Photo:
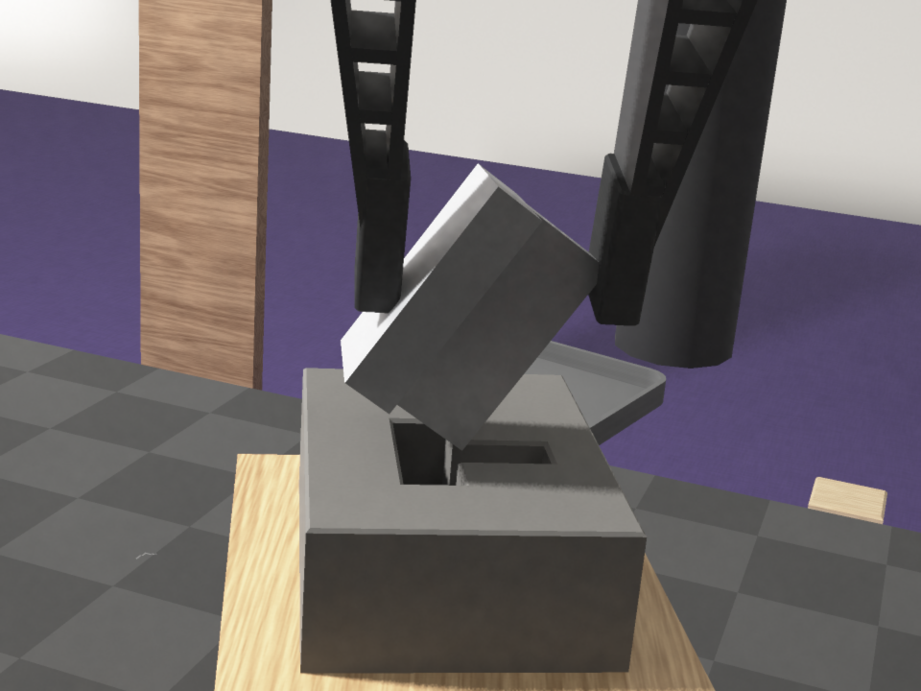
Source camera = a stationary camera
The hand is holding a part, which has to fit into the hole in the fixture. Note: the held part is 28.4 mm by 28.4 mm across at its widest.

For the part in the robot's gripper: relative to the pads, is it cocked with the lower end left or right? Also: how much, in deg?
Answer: left, 34°
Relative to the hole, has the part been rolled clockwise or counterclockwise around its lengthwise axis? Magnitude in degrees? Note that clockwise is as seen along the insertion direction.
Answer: clockwise, 2°
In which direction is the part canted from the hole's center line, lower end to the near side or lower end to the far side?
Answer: near side
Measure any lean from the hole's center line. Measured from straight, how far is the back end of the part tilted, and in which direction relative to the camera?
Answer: 9°, away from the camera
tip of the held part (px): (402, 402)
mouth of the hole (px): (473, 450)
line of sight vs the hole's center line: 66°
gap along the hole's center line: 8 mm
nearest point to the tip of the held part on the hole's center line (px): (477, 410)
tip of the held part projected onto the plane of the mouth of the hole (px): (399, 442)
